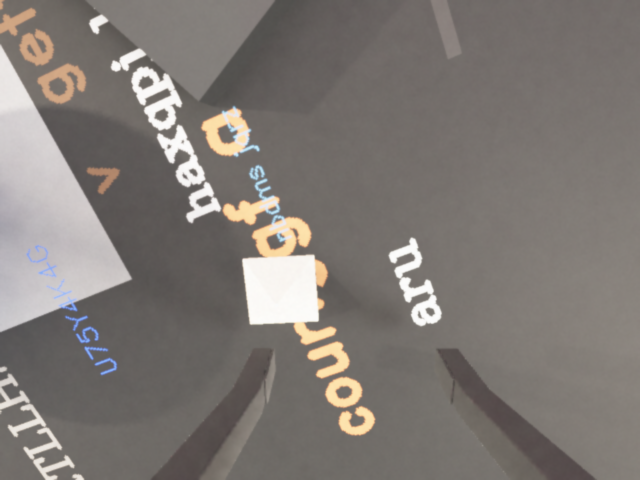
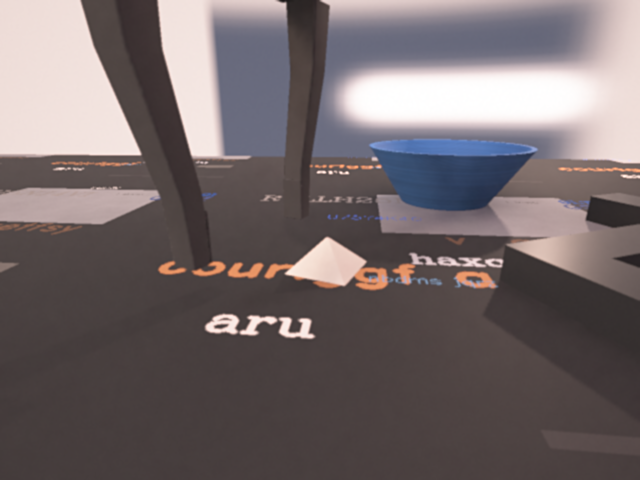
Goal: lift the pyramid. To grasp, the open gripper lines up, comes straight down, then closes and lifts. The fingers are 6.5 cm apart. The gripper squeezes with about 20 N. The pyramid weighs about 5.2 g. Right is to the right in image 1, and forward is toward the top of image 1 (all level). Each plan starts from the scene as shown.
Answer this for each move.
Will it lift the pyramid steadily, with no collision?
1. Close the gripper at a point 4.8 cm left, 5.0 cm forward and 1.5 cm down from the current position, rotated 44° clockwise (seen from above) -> No
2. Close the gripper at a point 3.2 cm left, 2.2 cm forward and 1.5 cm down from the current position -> No
